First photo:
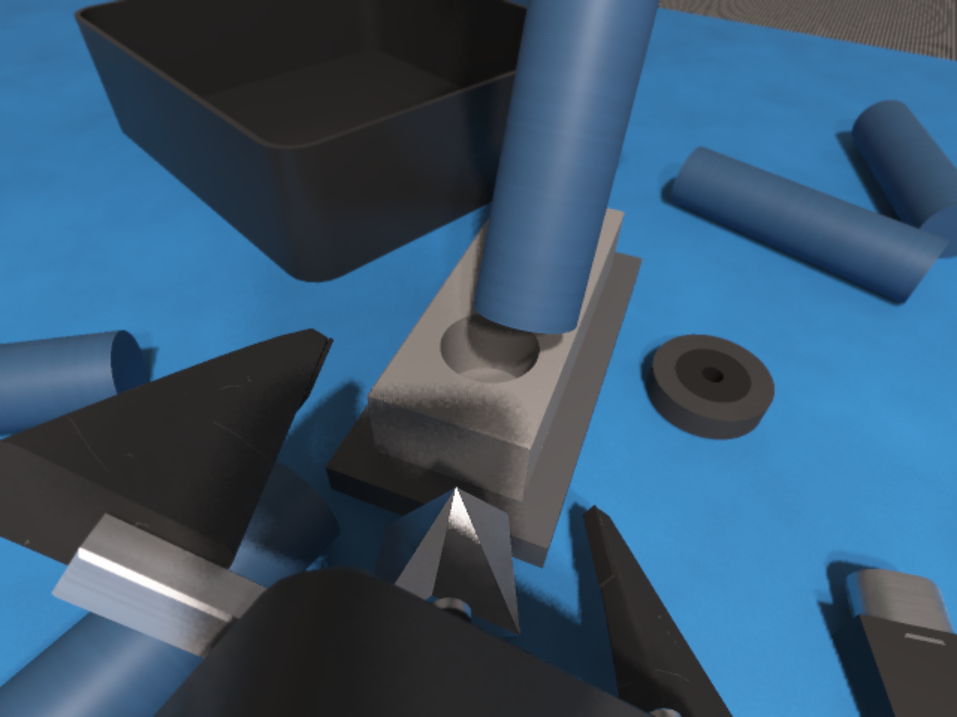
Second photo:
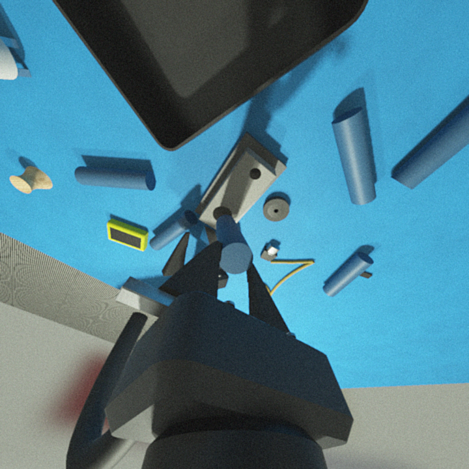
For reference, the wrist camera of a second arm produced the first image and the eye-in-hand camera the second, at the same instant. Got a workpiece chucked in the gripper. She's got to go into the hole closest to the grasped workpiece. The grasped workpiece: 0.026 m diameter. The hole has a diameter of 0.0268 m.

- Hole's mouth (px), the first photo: [489, 346]
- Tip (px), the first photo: [525, 314]
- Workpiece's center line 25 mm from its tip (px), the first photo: [547, 212]
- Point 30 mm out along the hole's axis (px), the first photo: [495, 253]
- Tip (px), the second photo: [225, 224]
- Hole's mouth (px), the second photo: [222, 214]
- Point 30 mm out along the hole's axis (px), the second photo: [218, 228]
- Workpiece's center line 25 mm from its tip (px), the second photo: [227, 230]
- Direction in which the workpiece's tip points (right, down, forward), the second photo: [-0.13, -0.31, 0.94]
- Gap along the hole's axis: 14.5 mm
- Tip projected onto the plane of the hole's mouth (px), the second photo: [227, 218]
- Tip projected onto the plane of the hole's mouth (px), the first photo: [520, 355]
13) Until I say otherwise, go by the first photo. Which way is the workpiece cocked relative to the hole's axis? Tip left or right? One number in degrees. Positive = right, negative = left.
-6
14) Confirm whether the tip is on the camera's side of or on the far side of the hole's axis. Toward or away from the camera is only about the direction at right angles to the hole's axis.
Camera's side
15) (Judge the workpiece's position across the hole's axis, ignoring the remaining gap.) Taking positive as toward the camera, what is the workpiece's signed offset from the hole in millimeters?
+2.5 mm
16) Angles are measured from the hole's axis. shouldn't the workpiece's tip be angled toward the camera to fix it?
no
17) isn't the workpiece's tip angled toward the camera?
yes
